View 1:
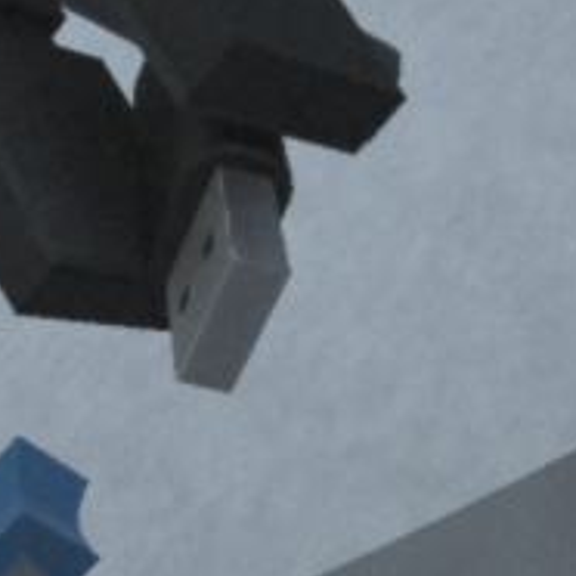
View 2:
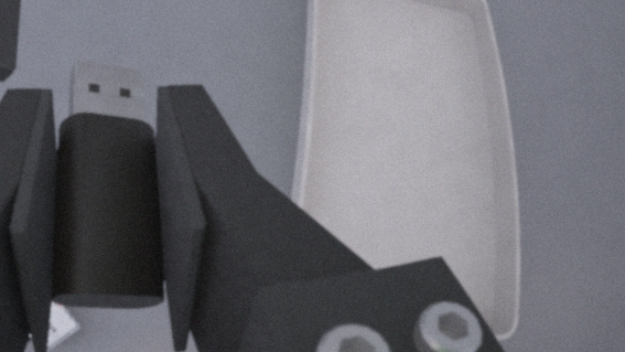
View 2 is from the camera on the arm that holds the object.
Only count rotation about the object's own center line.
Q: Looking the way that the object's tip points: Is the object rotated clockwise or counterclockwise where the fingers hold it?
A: Clockwise
